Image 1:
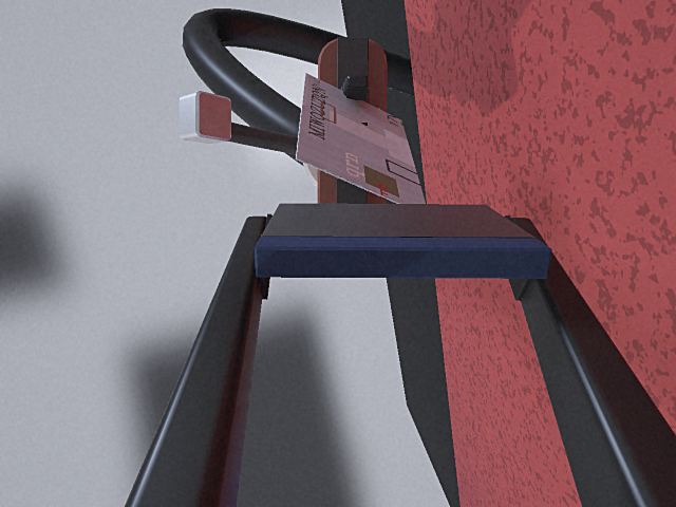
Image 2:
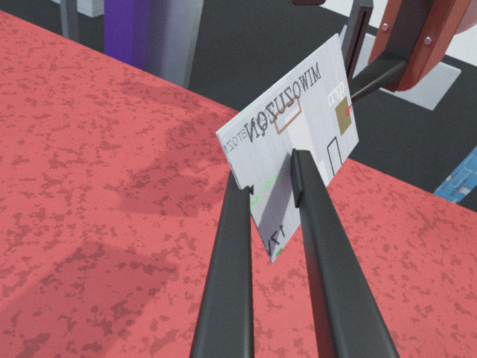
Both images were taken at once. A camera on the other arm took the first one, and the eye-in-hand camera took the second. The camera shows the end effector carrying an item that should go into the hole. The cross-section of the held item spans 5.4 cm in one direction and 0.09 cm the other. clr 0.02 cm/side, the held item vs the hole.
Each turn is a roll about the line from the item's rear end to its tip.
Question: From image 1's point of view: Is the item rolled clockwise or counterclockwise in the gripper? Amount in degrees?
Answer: Clockwise, 25.8 degrees
